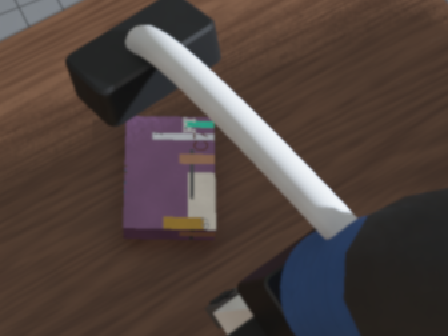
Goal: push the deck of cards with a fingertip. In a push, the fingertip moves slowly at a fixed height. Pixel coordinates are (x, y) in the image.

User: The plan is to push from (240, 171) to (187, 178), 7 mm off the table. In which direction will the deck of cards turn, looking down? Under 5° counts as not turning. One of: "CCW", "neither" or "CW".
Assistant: neither
